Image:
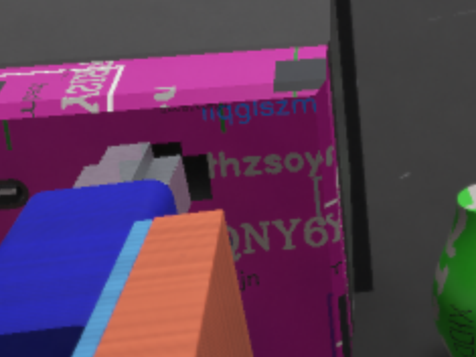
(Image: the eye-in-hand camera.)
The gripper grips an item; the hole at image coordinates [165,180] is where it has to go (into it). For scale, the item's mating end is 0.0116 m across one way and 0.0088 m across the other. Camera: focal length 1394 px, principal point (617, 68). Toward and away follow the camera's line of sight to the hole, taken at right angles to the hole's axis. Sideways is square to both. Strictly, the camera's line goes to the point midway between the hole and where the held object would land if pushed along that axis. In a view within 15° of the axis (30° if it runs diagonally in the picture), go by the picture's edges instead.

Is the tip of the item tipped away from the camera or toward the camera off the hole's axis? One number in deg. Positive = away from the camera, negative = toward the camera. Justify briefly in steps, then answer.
Tip at (139, 183)
30 mm back along its center line: (77, 309)
If it were straight, that would be at (102, 300)
The difference has a component of 15.2 px away from the camera
At about 8.65 px/mm, that's 15.2 / 8.65 = 1.8 mm
Its tail end leans asin(1.8 / 30) = 3° that way, so its tip points toward the camera
Answer: -3
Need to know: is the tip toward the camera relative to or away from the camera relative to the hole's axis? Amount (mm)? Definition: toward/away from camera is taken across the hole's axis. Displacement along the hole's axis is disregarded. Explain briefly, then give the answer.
Tip at (139, 183), hole at (165, 180)
Gap along the axis ≈ 21.5 mm
Pushed straight in, it lands at (158, 121)
Its miss has a component of 56.0 px toward the camera
Scale that way ≈ 6.67 px/mm
Offset = 56.0 / 6.67 = 8.4 mm
Answer: Toward, 8.4 mm
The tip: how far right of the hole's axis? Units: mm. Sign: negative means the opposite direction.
-3.1
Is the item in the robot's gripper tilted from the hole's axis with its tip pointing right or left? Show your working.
Tip at (139, 183)
30 mm back along its center line: (77, 309)
If it were straight, that would be at (102, 300)
The difference has a component of 20.9 px left
At about 10.1 px/mm, that's 20.9 / 10.1 = 2.1 mm
Its tail end leans asin(2.1 / 30) = 4° that way, so its tip points right
Answer: Right
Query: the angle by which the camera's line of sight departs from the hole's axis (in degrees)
24°
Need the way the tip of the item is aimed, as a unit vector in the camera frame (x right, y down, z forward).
[-0.11, -0.36, 0.93]
